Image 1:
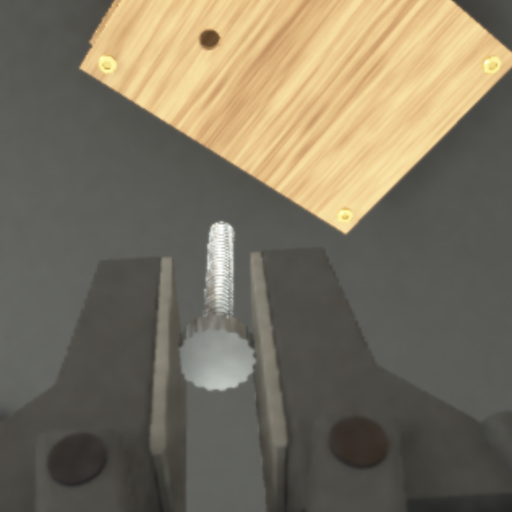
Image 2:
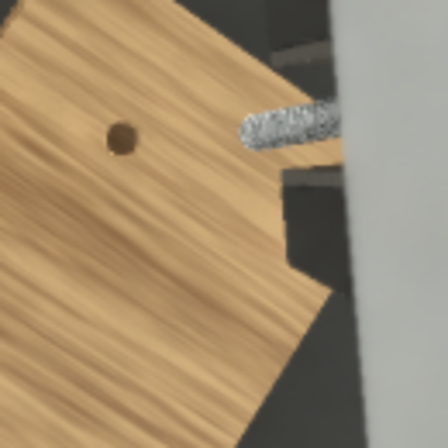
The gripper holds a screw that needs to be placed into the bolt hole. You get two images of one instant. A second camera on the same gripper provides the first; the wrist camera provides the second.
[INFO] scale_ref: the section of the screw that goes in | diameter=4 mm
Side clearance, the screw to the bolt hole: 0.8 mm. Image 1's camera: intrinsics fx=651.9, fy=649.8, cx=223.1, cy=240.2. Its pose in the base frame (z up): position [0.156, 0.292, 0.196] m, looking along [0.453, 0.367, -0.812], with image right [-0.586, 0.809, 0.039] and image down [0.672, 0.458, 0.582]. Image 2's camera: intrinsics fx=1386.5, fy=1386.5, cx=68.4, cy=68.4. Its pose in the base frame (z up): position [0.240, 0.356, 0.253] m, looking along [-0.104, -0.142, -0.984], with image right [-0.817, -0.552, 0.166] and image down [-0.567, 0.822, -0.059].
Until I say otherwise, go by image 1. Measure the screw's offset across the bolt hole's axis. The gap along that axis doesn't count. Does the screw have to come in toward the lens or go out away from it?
in
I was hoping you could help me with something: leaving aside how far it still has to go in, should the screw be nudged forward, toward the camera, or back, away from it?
forward
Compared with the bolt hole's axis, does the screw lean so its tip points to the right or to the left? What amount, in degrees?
3 deg right
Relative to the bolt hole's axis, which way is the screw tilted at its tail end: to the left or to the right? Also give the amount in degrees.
3 deg left
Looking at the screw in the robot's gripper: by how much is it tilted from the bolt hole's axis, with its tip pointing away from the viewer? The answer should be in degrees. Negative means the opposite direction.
6
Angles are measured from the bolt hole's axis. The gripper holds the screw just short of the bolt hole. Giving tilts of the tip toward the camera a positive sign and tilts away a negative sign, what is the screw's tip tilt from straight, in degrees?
-6°
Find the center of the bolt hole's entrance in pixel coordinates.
[210, 40]
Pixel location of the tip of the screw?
[221, 231]
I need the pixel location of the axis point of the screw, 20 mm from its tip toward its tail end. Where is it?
[218, 301]
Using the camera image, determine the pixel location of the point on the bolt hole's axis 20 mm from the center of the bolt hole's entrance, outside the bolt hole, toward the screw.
[211, 67]
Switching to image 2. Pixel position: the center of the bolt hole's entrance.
[122, 139]
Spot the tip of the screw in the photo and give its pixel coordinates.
[255, 133]
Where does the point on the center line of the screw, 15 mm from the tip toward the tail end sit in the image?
[316, 121]
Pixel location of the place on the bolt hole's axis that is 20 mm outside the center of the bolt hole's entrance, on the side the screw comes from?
[149, 137]
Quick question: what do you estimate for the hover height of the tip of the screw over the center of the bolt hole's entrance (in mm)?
85.1
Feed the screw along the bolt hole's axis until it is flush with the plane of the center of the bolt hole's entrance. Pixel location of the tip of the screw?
[104, 139]
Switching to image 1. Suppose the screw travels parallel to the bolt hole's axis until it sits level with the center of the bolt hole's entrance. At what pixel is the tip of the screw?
[210, 51]
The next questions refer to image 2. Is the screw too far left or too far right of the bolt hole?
left
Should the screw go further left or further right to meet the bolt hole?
right
